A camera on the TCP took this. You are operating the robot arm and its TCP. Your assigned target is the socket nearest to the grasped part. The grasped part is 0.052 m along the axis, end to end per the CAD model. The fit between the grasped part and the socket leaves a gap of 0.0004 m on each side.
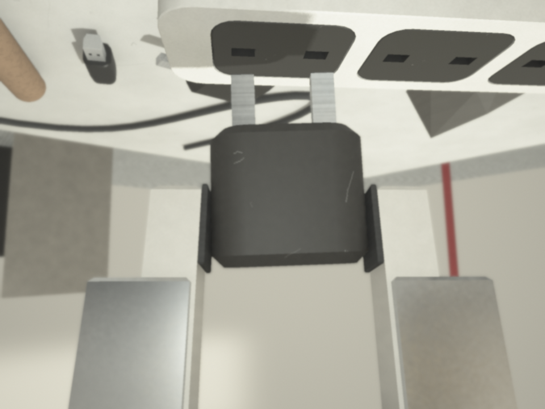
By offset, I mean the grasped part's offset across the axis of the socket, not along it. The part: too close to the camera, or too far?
Too close
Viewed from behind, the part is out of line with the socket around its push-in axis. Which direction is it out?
Counterclockwise
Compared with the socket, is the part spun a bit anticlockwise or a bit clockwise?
anticlockwise
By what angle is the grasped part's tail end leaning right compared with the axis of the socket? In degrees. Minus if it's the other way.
1
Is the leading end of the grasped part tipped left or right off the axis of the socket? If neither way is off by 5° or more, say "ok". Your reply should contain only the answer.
ok
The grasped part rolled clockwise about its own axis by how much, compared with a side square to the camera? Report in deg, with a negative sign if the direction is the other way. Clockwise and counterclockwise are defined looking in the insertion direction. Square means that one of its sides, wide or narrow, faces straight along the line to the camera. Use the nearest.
4
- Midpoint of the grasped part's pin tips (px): (282, 75)
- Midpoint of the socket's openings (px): (280, 53)
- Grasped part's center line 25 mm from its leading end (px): (285, 162)
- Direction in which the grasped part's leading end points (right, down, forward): [-0.04, -0.99, 0.14]
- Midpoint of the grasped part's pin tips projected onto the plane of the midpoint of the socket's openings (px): (281, 41)
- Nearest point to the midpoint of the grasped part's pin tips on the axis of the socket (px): (280, 86)
